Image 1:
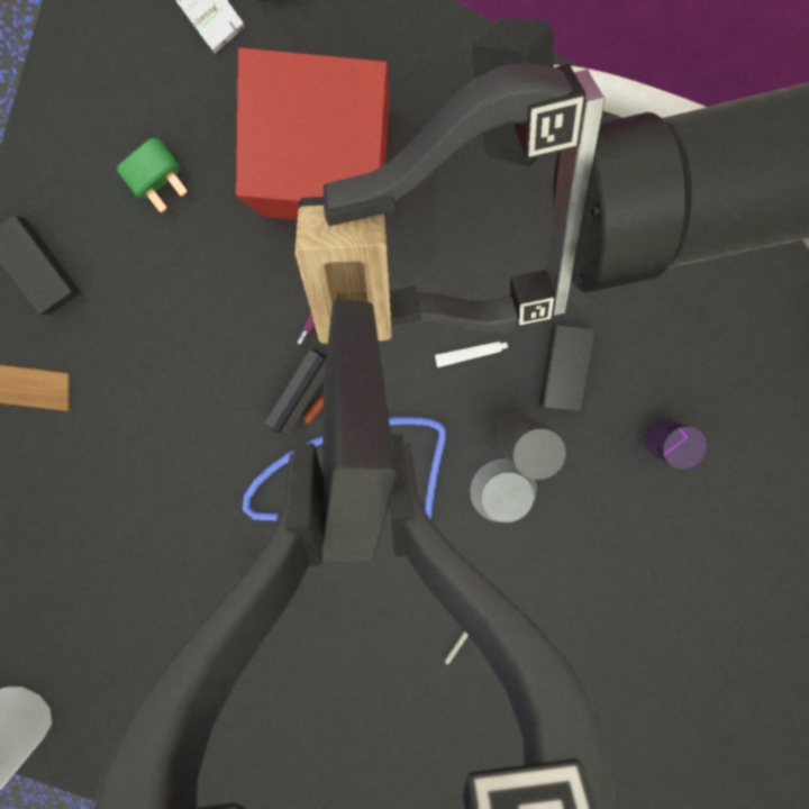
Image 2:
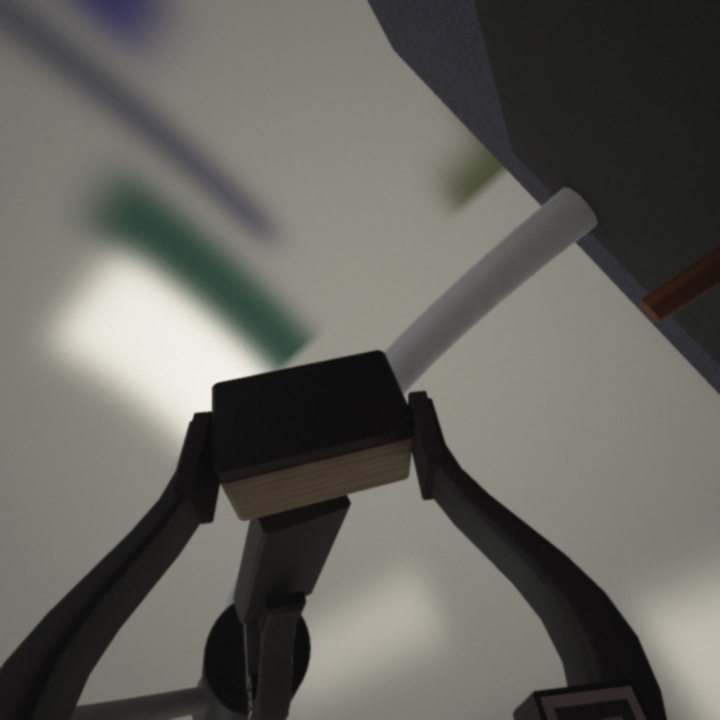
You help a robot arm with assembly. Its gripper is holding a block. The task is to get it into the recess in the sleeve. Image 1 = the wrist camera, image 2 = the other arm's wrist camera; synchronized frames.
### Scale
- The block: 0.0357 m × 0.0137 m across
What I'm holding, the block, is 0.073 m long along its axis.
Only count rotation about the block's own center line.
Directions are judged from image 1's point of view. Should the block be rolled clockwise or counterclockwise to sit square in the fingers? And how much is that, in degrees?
counterclockwise, 13.9°
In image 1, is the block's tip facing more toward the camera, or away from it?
away
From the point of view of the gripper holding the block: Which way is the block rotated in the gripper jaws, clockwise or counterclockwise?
clockwise
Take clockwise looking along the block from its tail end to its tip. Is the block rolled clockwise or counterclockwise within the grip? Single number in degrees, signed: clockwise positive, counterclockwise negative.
13.9
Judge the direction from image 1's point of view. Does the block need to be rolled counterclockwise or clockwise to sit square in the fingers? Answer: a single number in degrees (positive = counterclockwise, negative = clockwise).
13.9
